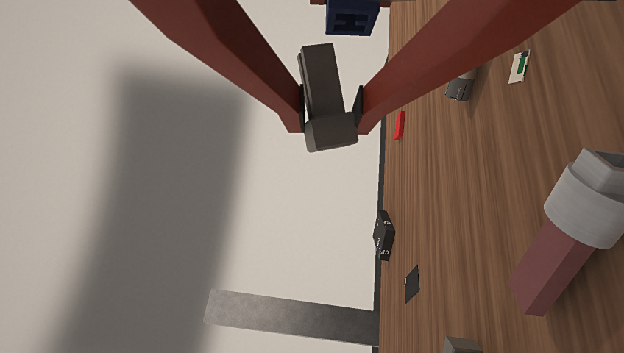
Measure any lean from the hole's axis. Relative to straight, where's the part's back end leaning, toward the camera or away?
It's leaning away from the camera.
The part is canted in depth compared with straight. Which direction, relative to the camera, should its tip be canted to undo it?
Away from the camera
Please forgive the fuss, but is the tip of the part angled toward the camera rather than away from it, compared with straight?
Yes
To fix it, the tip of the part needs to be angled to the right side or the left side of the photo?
It needs to be angled to the right side.
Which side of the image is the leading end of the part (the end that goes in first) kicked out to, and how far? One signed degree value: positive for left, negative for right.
11.6°
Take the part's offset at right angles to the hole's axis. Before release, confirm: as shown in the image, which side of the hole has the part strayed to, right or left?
Left
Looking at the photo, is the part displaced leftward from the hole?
Yes
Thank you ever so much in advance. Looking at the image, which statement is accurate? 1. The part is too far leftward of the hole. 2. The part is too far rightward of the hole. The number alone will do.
1
